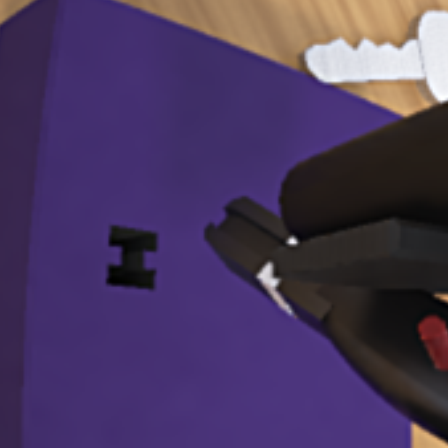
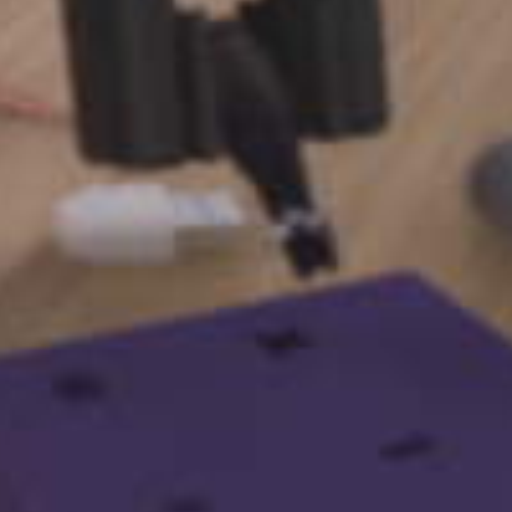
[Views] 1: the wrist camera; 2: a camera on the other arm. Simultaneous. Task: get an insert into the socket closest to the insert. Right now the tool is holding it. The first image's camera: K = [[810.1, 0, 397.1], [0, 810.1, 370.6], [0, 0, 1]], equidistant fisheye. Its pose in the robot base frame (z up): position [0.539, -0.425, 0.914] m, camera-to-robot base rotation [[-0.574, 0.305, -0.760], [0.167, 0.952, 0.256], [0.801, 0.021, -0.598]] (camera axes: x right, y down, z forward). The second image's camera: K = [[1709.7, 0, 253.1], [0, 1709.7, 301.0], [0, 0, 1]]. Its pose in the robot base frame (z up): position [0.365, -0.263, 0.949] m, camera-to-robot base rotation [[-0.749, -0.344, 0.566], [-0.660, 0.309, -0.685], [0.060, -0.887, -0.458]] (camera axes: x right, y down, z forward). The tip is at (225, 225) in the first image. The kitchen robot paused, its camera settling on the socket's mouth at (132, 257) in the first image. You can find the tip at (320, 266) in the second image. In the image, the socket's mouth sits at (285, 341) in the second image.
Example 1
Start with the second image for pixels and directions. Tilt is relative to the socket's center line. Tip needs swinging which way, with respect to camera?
Toward the camera.

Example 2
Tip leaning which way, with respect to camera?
Away from the camera.

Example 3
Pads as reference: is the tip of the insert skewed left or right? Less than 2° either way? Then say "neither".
right

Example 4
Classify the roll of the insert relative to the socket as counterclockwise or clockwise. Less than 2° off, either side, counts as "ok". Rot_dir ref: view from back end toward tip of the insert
clockwise

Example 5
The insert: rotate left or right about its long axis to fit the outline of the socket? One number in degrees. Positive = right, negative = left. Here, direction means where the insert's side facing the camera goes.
28

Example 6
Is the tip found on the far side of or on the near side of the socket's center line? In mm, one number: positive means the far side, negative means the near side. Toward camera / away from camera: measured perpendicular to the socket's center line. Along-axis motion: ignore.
-0.9

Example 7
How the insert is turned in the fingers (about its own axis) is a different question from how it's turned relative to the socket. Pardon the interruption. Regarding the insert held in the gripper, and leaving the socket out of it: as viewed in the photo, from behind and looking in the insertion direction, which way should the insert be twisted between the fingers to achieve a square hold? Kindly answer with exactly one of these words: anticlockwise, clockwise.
anticlockwise

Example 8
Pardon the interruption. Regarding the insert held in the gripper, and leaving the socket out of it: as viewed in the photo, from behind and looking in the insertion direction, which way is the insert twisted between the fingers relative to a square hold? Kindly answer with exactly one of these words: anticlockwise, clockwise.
clockwise

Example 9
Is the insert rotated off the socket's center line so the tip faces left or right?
right
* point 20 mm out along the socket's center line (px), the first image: (258, 240)
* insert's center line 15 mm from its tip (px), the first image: (329, 294)
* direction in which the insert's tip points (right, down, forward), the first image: [-0.74, -0.51, 0.43]
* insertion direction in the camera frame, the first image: [-0.80, -0.02, 0.60]
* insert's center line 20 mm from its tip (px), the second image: (271, 159)
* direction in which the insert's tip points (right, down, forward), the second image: [0.32, 0.63, 0.71]
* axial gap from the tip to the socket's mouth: 12.0 mm
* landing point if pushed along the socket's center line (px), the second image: (313, 347)
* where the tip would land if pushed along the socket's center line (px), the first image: (154, 237)

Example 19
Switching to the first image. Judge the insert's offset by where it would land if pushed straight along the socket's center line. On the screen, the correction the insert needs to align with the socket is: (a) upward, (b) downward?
(b) downward

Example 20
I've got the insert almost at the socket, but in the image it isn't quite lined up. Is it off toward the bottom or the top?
top
